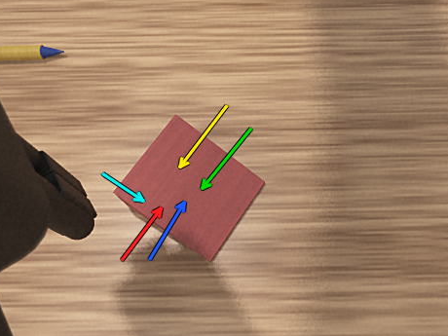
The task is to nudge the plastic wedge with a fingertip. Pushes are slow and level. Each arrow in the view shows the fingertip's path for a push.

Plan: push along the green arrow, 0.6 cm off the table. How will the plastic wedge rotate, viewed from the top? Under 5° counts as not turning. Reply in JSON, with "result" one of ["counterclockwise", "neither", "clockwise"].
{"result": "clockwise"}
